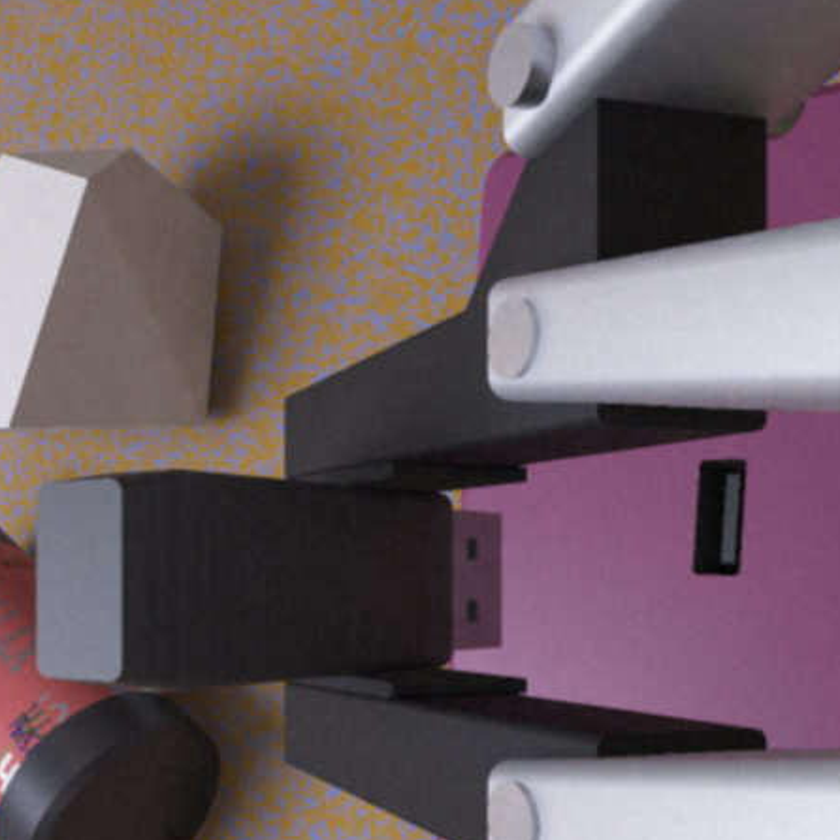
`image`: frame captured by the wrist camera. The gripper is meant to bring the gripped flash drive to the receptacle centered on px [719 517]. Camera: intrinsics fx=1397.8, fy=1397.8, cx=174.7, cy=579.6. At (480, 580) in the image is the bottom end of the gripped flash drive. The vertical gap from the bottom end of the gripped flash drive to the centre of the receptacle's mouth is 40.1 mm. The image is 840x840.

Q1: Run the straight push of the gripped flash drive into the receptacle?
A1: No. Swing the gripped flash drive's back end 4° up in the image and 3° away from the camera, pivoting on its leading end. Shift the gripped flash drive 11.0 mm up in the image and 2.8 mm toward the camera. Then slide it straight in.
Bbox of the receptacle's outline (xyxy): [691, 458, 747, 576]
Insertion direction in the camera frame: [0.68, 0.08, 0.73]
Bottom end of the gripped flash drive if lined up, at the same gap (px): (537, 464)
